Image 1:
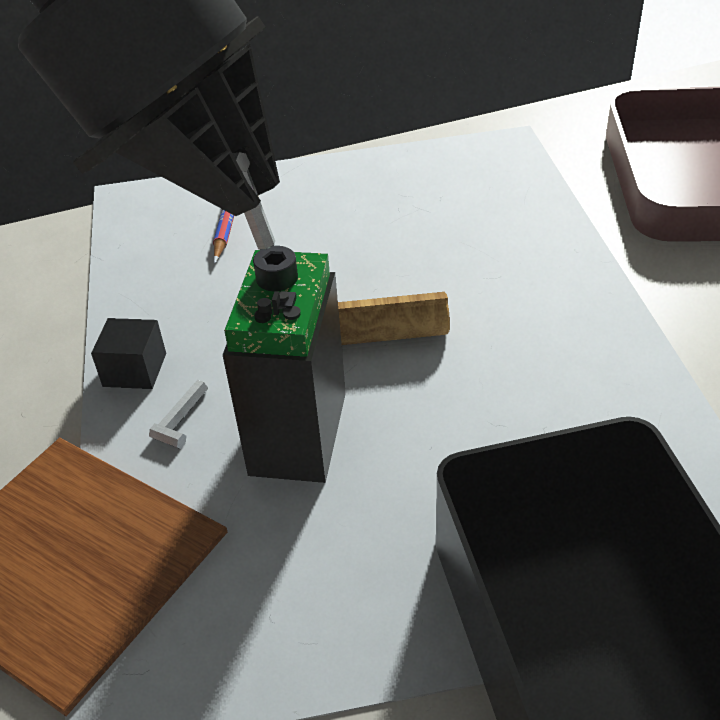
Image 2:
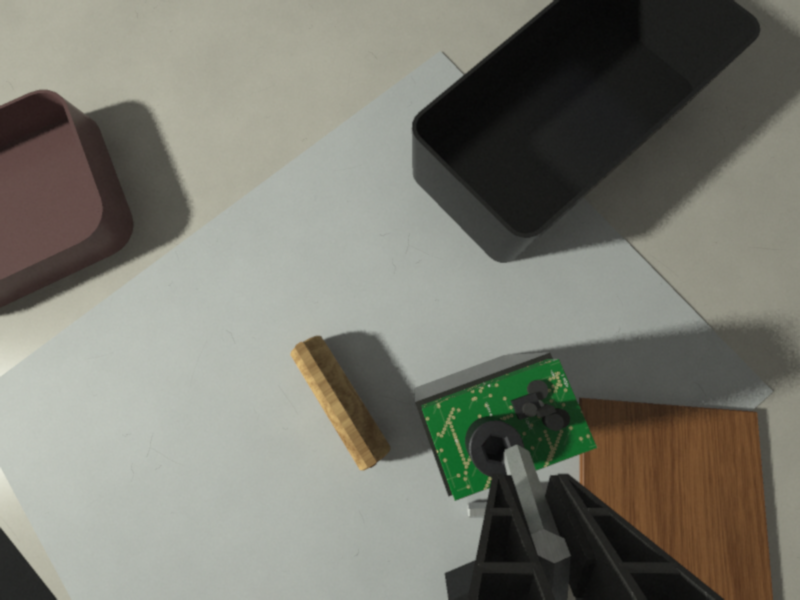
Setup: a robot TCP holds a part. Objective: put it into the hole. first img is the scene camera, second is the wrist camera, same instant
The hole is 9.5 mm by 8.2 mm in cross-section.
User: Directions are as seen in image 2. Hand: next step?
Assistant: Tilt the part's rear end 6° right and 20° up in the image, pivoting on its tip. Roll it 20° counterclockwise, as seen from its rear end. Shift the part 4.2 mm left. Then guide it straight in.
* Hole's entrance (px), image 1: [274, 257]
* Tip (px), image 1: [267, 246]
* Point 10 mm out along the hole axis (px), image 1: [271, 239]
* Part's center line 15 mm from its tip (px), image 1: [255, 215]
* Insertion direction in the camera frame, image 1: [0.05, 0.72, 0.69]
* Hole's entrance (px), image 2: [497, 449]
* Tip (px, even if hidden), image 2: [516, 455]
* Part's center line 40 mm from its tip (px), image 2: [549, 566]
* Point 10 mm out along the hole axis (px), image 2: [503, 456]
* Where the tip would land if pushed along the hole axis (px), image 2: [508, 448]
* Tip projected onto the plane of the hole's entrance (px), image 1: [269, 263]
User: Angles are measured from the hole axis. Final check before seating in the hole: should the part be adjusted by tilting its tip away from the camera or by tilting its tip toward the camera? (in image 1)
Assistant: It should be adjusted by tilting its tip 17° away from the camera.
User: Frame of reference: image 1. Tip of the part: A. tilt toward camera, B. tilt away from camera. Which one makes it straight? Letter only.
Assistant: B
